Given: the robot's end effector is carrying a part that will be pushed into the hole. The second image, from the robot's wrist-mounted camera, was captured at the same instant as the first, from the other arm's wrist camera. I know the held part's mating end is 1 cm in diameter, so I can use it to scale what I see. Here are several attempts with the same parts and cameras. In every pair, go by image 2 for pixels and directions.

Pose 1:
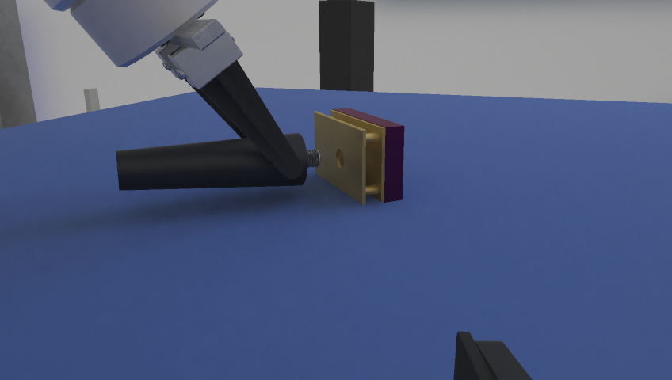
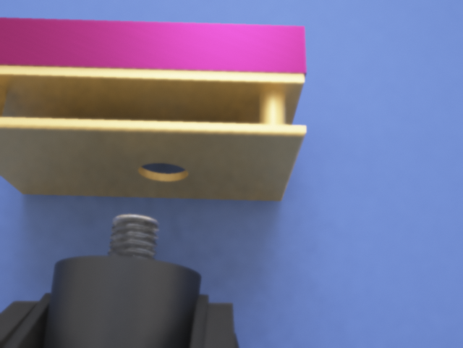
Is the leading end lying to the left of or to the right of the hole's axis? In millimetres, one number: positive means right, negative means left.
-4.7
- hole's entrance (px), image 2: [163, 172]
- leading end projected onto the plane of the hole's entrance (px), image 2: [141, 171]

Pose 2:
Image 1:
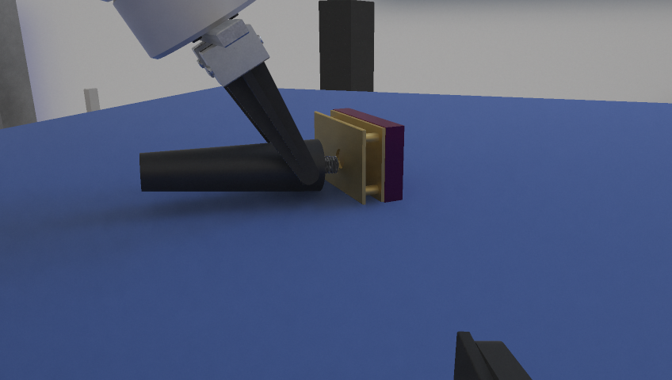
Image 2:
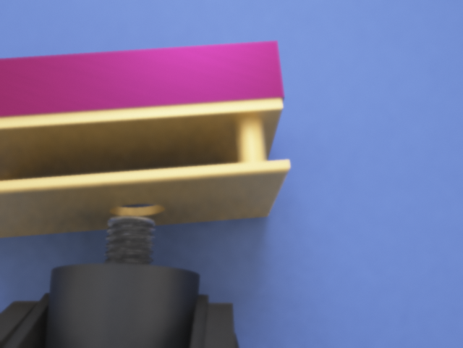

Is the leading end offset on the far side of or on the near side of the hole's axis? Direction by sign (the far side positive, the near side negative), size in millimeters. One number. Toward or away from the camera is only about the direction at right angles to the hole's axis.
3.8

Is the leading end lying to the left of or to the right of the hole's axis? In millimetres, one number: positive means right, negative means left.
-1.2
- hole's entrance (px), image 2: [137, 210]
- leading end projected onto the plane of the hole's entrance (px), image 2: [131, 214]

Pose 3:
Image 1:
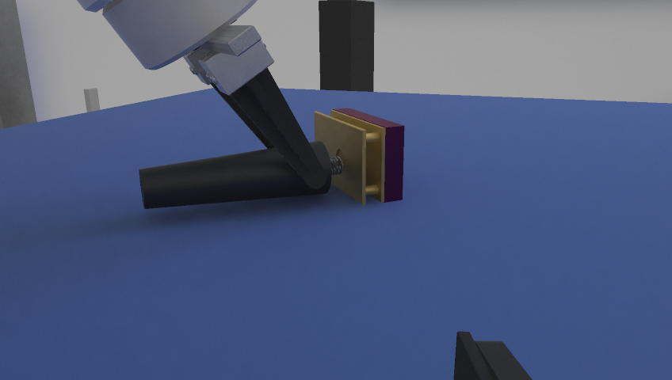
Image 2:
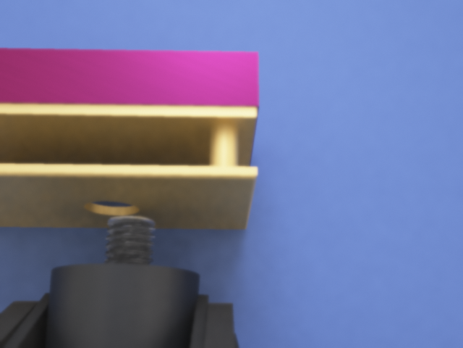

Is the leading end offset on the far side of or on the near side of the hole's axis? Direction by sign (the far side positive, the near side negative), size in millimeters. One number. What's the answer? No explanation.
1.8

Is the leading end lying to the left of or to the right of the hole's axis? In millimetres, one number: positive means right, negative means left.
4.2
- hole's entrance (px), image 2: [112, 208]
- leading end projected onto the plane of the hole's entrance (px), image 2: [132, 212]

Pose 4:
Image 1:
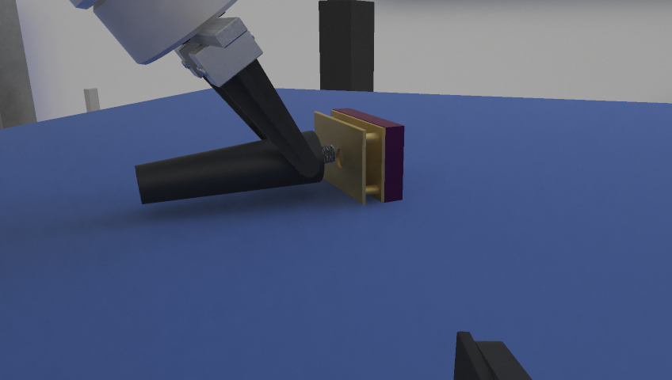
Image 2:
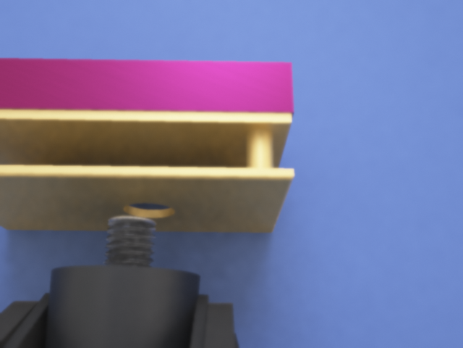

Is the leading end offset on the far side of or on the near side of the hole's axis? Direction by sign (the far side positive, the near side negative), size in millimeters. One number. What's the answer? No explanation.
-2.1

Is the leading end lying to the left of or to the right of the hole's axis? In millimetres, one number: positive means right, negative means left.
-3.3
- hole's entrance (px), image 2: [149, 210]
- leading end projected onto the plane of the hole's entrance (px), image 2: [133, 207]
